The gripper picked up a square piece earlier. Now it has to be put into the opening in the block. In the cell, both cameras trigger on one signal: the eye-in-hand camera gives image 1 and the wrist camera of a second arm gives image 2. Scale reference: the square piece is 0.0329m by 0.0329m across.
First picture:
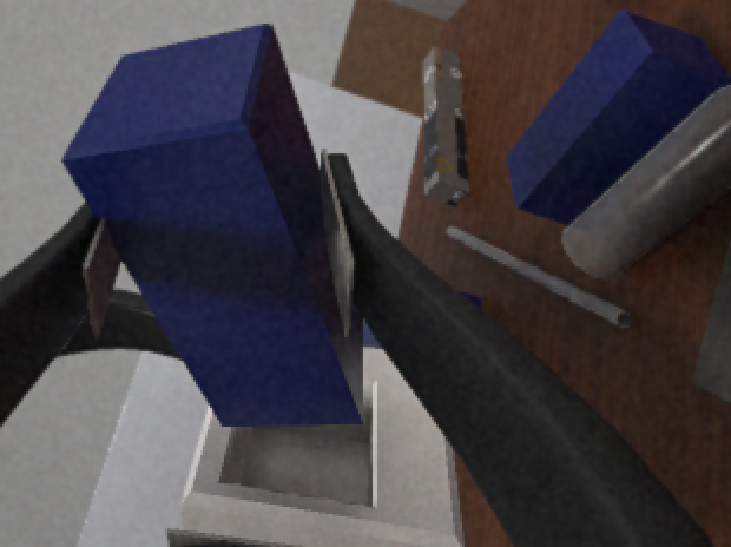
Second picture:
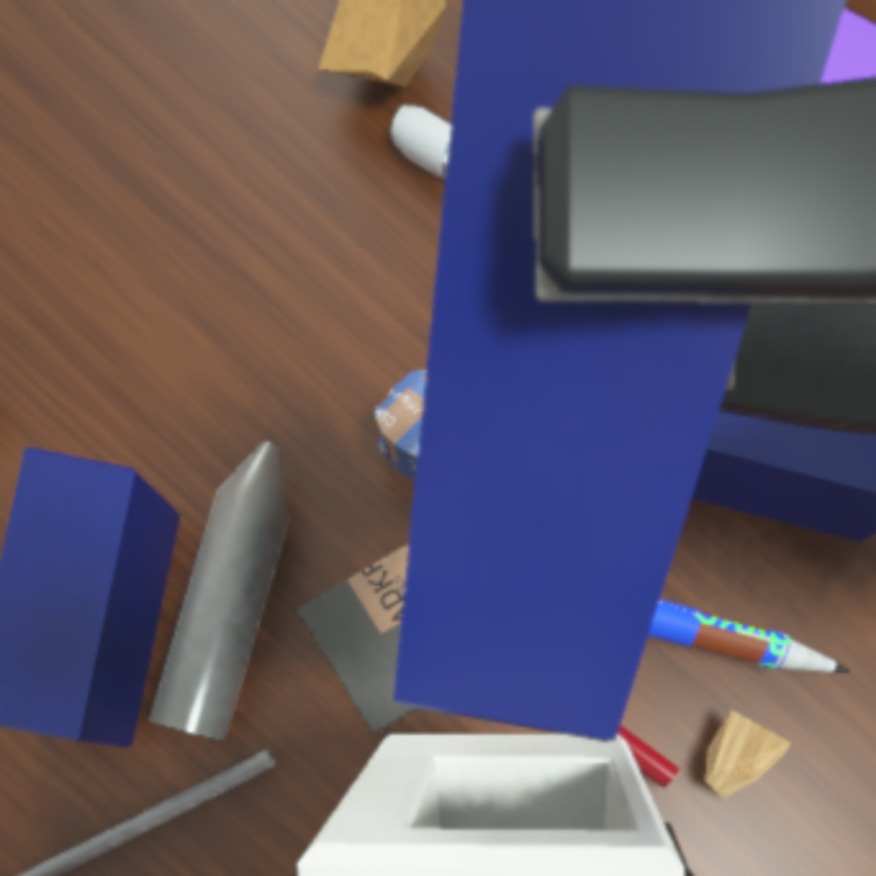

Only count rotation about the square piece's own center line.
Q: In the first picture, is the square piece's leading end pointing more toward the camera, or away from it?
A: away
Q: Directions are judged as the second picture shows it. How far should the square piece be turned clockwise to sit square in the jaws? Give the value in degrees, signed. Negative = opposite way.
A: -9
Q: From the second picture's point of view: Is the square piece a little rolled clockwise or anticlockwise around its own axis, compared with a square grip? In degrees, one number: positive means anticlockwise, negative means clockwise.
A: -9
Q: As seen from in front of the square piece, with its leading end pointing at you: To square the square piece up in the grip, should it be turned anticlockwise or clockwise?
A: clockwise
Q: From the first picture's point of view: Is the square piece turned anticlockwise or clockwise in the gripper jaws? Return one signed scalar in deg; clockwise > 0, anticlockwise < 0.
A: 9
